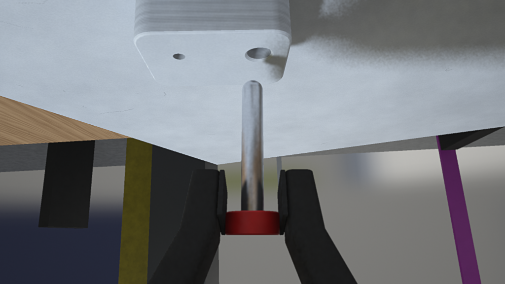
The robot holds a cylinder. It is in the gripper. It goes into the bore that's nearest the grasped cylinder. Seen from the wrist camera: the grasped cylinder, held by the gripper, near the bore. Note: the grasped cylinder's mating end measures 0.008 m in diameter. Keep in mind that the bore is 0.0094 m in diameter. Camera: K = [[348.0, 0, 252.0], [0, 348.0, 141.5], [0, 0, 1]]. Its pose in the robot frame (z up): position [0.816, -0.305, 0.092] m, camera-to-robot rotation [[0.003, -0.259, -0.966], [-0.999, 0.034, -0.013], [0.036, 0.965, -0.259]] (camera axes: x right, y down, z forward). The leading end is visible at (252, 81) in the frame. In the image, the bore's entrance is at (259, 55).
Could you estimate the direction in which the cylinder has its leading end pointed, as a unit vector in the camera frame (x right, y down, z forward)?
[0.00, -0.97, 0.26]
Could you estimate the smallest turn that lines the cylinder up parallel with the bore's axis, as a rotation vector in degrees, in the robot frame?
[2, 0, 0]
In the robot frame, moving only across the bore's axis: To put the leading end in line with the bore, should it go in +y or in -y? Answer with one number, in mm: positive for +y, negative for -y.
-3.0
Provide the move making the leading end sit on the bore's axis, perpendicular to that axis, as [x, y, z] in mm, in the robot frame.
[0.3, -3.0, 0.0]
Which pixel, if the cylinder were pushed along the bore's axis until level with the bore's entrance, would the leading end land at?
(251, 55)
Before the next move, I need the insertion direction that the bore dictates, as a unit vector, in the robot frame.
[0.00, 0.00, -1.00]
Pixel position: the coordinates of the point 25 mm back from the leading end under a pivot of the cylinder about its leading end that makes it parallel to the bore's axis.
(254, 144)
